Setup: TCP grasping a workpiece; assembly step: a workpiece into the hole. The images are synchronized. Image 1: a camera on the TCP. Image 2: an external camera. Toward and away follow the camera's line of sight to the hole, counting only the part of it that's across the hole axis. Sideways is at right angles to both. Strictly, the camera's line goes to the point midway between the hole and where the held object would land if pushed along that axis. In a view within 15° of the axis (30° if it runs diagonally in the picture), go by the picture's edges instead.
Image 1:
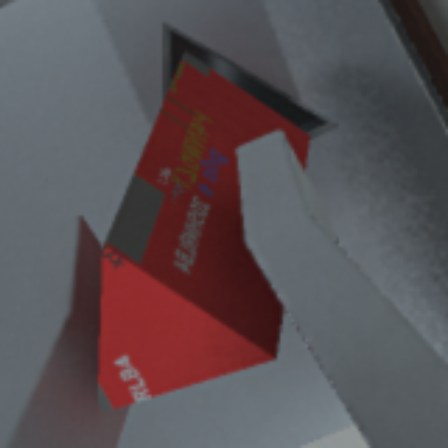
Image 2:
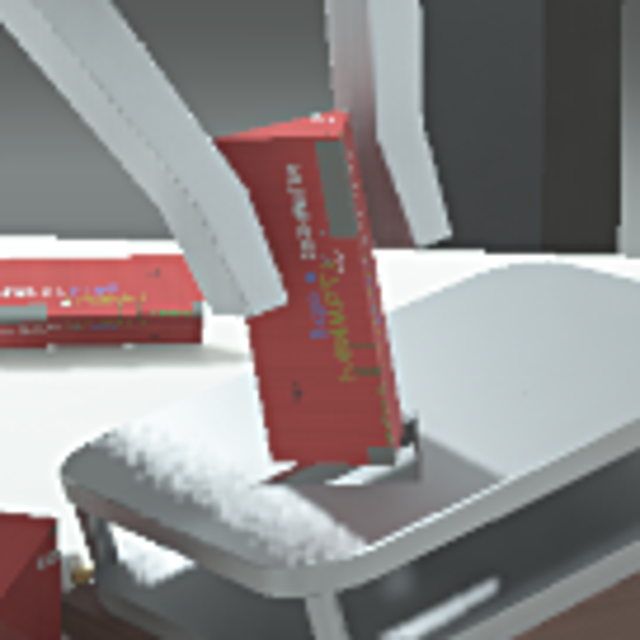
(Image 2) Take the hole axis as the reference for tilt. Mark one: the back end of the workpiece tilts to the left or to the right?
right
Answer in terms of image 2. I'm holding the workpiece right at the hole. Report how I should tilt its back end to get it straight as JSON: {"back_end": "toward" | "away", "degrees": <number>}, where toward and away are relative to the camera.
{"back_end": "toward", "degrees": 4}
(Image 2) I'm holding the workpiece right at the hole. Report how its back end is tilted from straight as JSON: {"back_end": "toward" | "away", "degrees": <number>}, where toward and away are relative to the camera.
{"back_end": "away", "degrees": 4}
